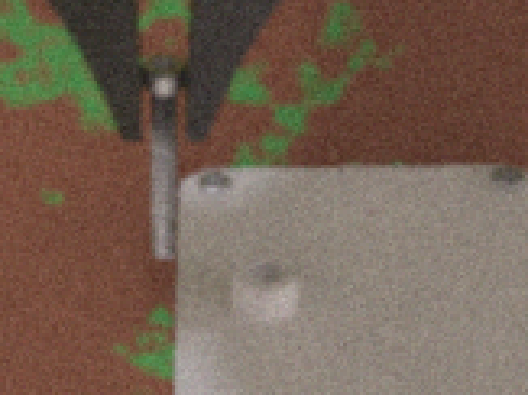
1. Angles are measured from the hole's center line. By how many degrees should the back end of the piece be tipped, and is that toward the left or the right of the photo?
2°, toward the left.

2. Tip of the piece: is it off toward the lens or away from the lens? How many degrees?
Away from the lens, 8°

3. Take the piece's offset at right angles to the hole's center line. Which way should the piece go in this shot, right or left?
It should go right.
